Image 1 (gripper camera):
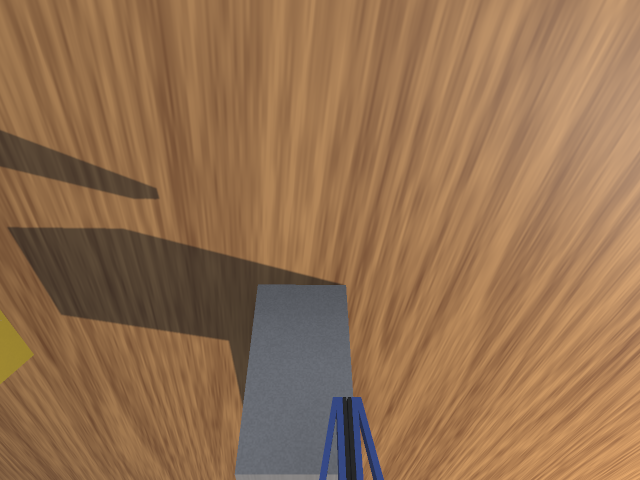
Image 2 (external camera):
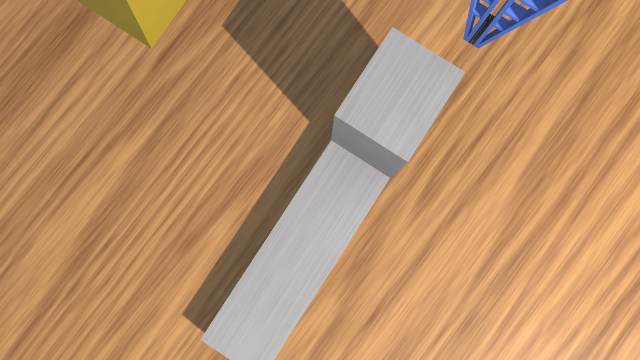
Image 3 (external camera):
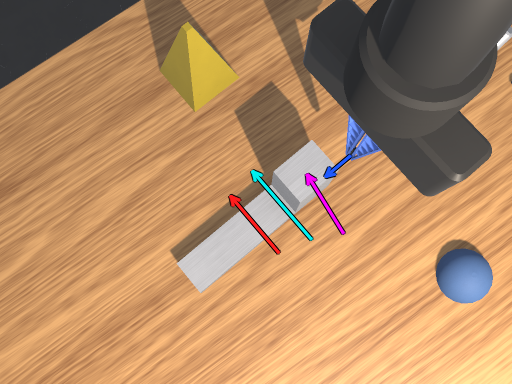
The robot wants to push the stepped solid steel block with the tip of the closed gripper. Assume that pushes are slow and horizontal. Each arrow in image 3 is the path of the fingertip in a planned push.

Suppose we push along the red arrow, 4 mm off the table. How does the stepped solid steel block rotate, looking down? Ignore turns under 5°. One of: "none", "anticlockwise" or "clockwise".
clockwise
